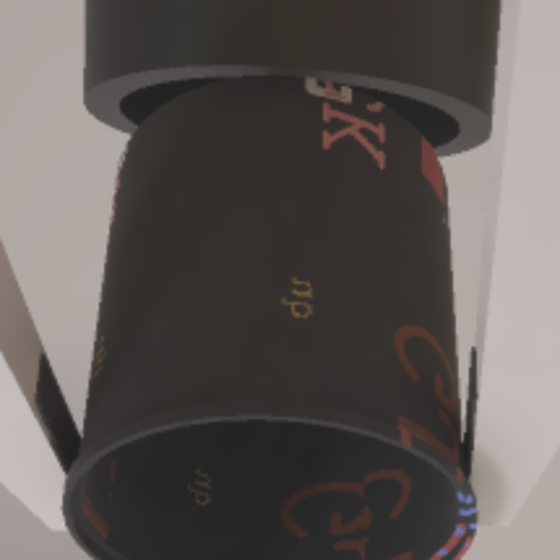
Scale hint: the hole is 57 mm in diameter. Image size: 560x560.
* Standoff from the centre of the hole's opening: 14 mm
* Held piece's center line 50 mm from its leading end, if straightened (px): (270, 510)
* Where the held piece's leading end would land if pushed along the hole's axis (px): (286, 112)
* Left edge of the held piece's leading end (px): (116, 194)
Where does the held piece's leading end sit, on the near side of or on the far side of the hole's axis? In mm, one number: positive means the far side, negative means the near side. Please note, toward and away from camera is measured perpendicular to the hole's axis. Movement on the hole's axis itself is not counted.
-7
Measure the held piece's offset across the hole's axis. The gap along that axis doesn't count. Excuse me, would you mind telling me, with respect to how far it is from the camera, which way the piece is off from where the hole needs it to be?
Too near the camera
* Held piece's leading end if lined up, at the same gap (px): (287, 212)
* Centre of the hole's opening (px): (290, 122)
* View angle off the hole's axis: 78 deg
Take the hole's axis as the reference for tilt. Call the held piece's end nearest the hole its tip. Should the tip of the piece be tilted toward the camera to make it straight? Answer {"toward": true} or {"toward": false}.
{"toward": true}
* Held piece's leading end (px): (282, 204)
